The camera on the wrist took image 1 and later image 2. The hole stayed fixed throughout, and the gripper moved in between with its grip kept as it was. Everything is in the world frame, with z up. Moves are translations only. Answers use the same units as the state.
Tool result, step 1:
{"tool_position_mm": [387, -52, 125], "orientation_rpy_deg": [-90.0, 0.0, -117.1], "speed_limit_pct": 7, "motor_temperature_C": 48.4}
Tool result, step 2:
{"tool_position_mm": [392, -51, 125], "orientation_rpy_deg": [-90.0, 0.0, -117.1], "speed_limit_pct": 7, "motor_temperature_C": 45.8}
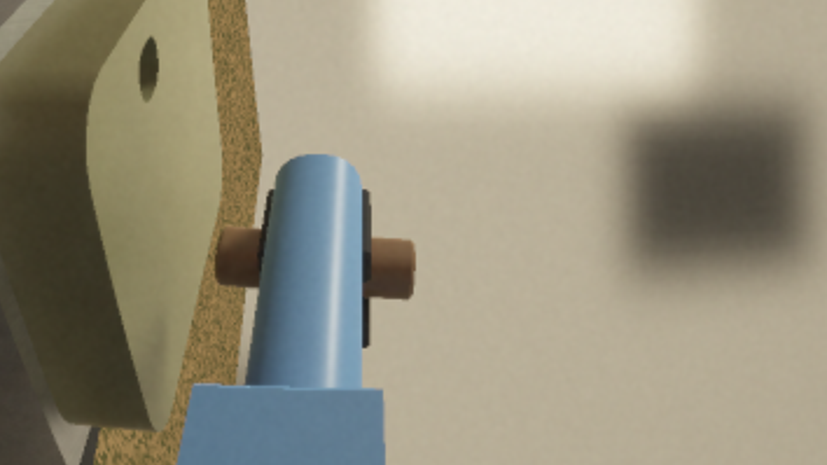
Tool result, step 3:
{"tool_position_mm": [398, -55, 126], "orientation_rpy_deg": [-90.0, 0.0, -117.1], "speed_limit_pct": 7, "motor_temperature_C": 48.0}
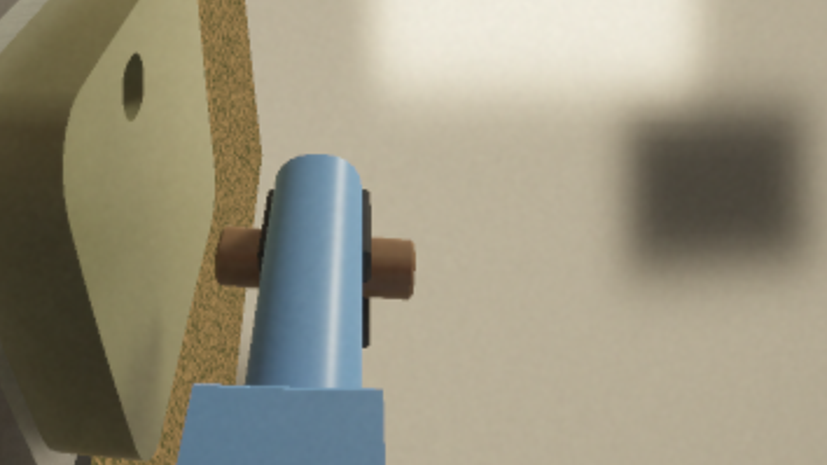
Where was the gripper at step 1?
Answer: [387, -52, 125]
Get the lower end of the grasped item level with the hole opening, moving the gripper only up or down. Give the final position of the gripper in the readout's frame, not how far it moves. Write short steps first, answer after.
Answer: Now at [398, -55, 126]
Move by [0, 0, -10]
x: 398 + 0 = 398
y: -55 + 0 = -55
z: 126 - 10 = 116
So: [398, -55, 116]
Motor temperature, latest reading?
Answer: 48.0 C
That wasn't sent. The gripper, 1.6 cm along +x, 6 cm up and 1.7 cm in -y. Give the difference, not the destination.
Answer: [16, -17, 60]
